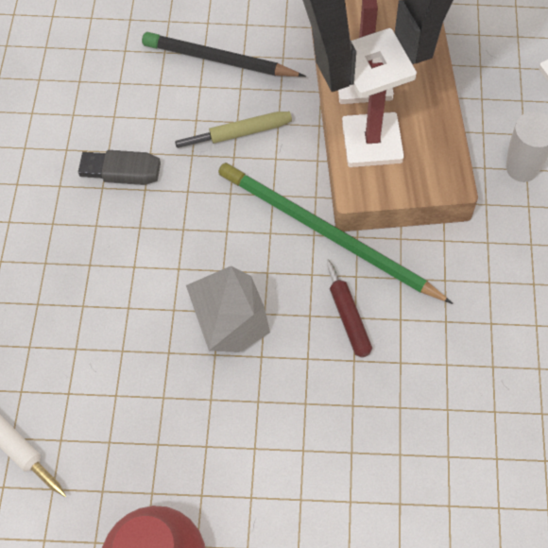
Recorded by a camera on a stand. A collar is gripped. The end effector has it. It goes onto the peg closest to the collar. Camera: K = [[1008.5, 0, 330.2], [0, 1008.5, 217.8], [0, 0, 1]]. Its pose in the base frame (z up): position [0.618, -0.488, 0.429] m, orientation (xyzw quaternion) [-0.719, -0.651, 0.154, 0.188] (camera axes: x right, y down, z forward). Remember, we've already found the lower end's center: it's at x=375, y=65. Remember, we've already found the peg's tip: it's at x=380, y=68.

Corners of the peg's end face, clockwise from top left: x=372, y=62, x=386, y=61, x=388, y=73, x=374, y=74
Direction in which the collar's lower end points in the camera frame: [-0.02, 0.47, 0.88]
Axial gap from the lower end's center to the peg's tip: 1.1 mm
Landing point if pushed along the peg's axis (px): x=375, y=67

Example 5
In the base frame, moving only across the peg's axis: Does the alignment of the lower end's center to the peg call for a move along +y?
Yes

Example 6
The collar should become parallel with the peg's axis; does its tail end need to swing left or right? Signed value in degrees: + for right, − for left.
0

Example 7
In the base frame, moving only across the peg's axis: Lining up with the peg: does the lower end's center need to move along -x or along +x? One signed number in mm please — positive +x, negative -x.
0.7

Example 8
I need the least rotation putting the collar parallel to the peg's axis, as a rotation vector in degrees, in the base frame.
[0, 0, 0]

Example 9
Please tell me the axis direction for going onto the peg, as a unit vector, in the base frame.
[0.00, 0.00, -1.00]

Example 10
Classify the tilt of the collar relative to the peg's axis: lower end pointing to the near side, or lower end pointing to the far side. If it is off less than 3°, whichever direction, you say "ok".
ok

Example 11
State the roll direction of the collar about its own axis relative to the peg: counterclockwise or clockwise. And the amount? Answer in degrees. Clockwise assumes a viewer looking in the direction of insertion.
Counterclockwise, 17°

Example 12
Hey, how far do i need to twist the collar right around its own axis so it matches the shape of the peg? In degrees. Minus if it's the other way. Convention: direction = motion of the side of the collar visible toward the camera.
-17
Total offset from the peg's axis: 2.3 mm
